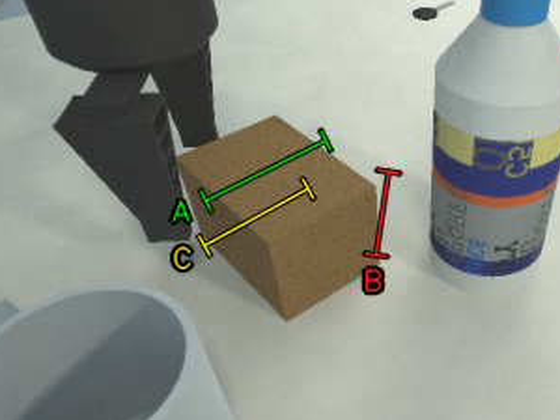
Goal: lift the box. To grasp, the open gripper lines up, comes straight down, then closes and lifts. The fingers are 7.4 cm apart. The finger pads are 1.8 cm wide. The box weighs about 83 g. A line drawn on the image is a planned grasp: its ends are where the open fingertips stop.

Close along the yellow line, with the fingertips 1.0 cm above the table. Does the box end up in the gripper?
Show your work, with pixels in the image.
Open fingertips: (204, 245) and (308, 188)
Way in: clear.
The fingers overlap it by 4.6 cm from their tips.
Width at the pads: 6.3 cm
Once gripped, the pads press on it head-on.
Weight: about 83 g
Center of mass: (280, 212), 2.6 cm horizontally from the middle of where it's gripped
The pads can hold that.
Answer: Yes
